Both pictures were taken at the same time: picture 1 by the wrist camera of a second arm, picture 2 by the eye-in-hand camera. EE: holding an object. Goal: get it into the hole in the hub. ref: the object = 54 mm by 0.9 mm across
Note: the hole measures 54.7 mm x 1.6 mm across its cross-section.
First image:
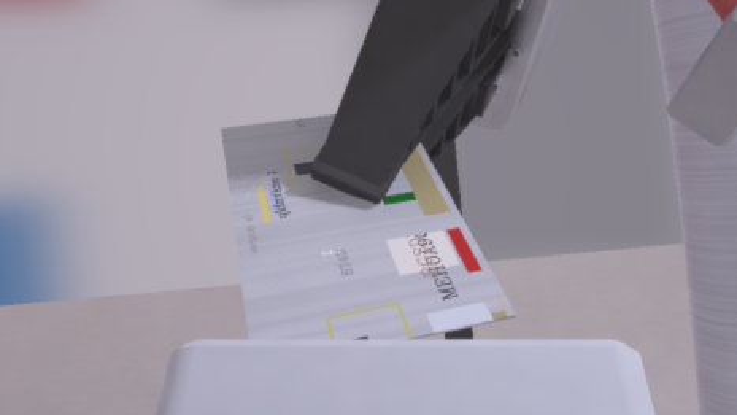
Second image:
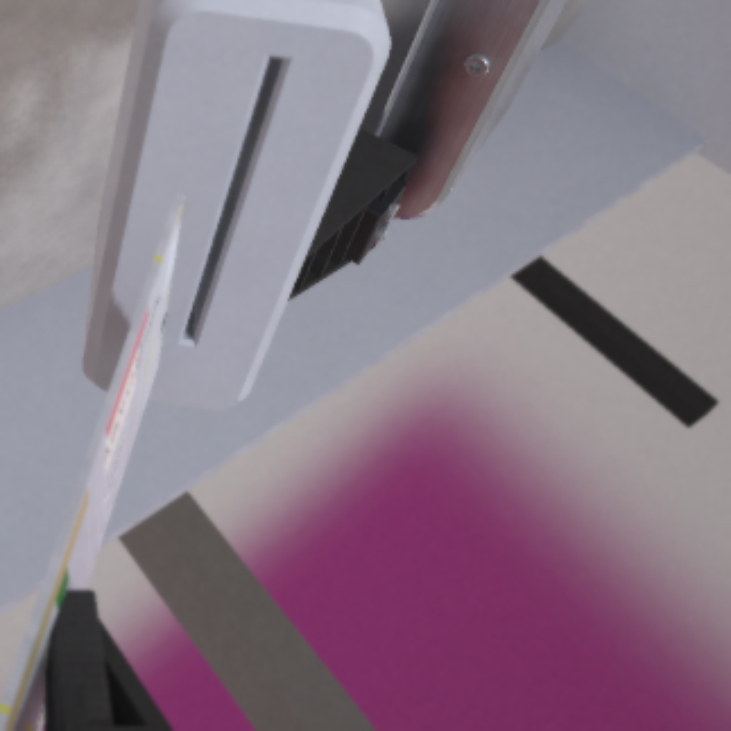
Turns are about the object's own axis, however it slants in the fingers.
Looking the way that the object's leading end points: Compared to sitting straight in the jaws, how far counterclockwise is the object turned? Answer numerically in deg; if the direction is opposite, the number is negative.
5

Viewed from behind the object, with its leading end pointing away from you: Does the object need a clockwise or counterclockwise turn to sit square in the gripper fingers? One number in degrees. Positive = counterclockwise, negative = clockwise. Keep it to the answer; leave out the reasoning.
-5

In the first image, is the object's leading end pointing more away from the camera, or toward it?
toward

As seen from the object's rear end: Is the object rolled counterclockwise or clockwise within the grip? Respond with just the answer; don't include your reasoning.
counterclockwise

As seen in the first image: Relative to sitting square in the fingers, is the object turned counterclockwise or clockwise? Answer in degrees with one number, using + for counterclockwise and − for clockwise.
-5
